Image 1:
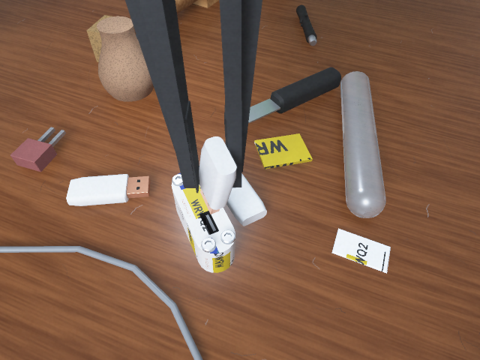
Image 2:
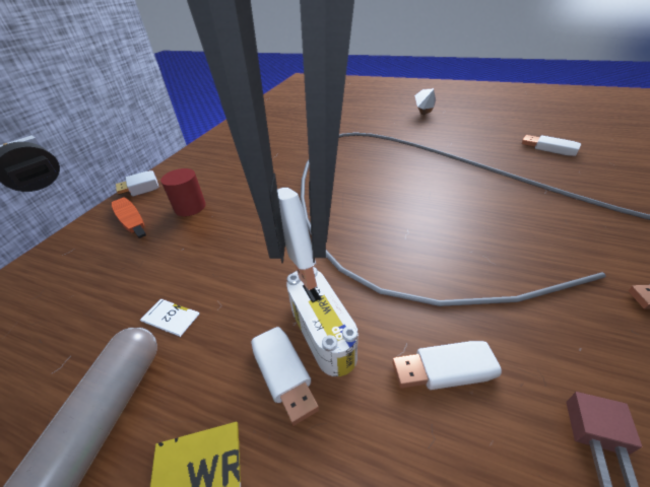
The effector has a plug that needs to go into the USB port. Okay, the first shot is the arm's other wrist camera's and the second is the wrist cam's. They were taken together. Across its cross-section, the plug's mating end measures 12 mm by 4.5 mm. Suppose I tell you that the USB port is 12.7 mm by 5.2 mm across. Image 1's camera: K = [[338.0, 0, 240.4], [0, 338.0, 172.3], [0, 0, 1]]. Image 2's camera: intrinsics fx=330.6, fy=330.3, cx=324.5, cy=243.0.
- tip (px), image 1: [209, 201]
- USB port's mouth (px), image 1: [209, 222]
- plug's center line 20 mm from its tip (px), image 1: [213, 183]
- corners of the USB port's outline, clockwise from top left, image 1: [199, 214], [209, 210], [219, 231], [209, 235]
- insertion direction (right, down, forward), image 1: [-0.03, 0.64, 0.77]
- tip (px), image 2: [307, 282]
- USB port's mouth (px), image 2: [311, 292]
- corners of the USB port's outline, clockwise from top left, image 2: [301, 285], [311, 281], [321, 299], [312, 303]
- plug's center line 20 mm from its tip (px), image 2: [297, 244]
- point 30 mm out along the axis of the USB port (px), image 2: [305, 246]
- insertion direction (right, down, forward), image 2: [0.06, 0.75, 0.66]
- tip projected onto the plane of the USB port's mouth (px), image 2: [310, 298]
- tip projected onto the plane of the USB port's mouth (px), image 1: [210, 215]
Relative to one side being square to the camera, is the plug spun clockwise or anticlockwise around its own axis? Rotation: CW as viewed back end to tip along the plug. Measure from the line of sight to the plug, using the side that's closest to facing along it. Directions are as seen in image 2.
anticlockwise
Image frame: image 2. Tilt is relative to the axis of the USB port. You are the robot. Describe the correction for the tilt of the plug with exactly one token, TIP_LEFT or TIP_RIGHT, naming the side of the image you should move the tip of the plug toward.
TIP_LEFT
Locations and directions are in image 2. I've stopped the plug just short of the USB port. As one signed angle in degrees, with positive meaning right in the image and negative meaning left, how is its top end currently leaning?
-5.9°
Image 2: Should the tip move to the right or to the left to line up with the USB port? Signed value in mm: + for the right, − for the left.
1.1
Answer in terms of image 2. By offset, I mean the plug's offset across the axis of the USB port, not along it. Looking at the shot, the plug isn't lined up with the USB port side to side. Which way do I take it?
Right
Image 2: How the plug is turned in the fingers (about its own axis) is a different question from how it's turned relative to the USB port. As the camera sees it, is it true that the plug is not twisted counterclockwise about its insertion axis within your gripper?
No
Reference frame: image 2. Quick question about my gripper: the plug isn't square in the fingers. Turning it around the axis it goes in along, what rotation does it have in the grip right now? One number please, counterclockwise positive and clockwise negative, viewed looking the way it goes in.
25.9°
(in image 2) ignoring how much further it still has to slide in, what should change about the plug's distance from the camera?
make it farther
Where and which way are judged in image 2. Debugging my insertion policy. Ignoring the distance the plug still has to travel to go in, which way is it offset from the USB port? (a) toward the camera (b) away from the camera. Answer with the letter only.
a
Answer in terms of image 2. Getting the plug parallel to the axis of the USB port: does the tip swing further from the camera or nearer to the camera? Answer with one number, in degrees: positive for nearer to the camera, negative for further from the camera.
-14.1
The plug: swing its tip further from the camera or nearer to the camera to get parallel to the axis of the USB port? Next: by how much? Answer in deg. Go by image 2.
14.1° further
